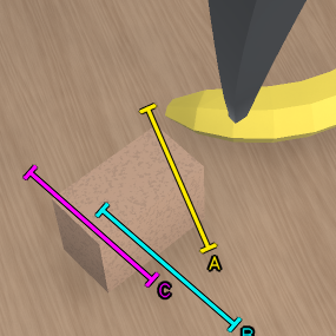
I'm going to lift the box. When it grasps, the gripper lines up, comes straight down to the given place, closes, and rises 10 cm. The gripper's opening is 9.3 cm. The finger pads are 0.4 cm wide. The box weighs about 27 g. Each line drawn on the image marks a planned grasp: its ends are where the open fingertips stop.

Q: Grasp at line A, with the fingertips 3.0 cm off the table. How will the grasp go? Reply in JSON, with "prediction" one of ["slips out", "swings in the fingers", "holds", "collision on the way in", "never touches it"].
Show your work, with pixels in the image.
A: Open fingertips: (147, 108) and (208, 248)
Way in: clear.
The fingers overlap it by 1.6 cm from their tips.
Width at the pads: 3.7 cm
Once gripped, the pads press on it about 20° from head-on.
Weight: about 27 g
Center of mass: (132, 209), 2.9 cm horizontally from the middle of where it's gripped
The pads can hold that.
Answer: {"prediction": "holds"}
